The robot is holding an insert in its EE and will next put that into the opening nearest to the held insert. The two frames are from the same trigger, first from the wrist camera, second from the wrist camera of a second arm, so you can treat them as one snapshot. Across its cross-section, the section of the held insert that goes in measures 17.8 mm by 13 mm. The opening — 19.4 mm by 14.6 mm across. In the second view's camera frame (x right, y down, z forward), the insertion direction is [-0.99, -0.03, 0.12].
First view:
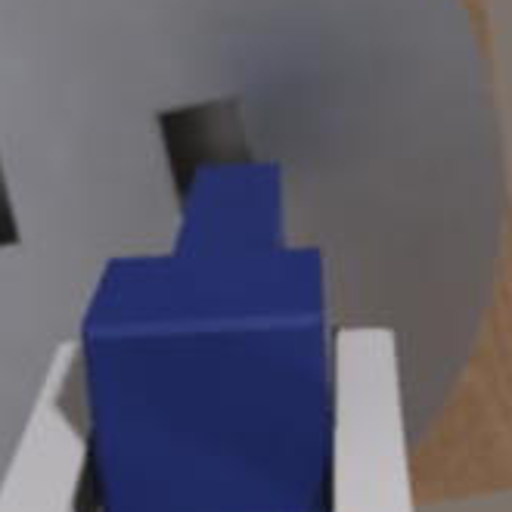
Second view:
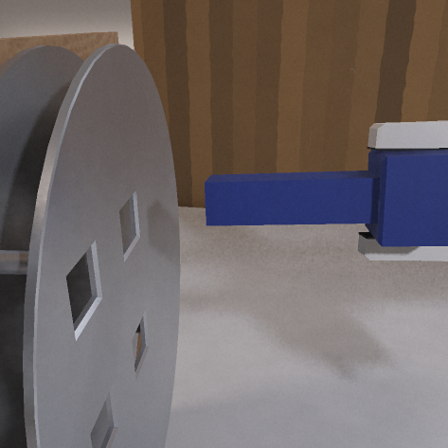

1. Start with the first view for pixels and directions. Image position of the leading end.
(242, 217)
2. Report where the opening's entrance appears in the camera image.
(208, 160)
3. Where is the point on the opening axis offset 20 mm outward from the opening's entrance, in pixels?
(195, 194)
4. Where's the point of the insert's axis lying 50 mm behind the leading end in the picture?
(223, 347)
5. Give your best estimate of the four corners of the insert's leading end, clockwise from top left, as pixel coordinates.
(197, 166), (280, 162), (286, 267), (206, 271)
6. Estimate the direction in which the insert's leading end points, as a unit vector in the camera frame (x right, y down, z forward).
[-0.07, -0.29, 0.96]
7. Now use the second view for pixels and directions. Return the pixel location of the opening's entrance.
(130, 225)
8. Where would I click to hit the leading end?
(208, 199)
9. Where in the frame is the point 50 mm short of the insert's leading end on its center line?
(375, 195)
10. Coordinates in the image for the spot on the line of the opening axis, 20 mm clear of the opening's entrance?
(192, 226)
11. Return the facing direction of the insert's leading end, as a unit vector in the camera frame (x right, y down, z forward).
[-0.99, 0.00, 0.14]
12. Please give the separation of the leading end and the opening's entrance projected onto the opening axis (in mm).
24.7 mm
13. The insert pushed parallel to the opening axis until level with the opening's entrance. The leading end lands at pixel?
(131, 198)
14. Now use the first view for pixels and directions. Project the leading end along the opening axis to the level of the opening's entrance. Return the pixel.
(253, 173)
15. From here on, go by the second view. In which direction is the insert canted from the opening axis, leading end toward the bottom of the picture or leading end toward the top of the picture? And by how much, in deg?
down, 2°
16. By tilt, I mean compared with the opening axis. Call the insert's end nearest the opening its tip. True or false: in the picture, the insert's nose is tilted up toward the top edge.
False
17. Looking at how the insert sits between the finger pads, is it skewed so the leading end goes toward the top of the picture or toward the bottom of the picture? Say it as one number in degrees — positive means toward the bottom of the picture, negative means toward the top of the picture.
+3
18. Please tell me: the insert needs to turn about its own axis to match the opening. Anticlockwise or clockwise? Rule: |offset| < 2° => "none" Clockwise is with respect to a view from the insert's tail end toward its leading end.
anticlockwise
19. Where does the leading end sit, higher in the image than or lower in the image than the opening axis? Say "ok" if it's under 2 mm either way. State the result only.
higher
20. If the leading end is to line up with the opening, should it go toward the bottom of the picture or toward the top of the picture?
down
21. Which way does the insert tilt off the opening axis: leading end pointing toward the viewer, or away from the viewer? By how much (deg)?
away, 1°
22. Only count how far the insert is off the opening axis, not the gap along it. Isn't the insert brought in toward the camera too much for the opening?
No
